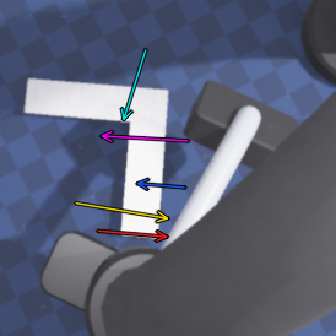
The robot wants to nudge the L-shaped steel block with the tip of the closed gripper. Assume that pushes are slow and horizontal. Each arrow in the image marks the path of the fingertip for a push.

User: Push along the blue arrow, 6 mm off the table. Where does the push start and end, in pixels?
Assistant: From (184, 187) to (137, 183)

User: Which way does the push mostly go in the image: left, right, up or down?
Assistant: left

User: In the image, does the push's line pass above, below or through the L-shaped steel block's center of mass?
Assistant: Below it

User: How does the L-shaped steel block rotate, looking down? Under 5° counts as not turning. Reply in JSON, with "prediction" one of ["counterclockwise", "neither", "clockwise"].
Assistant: {"prediction": "clockwise"}
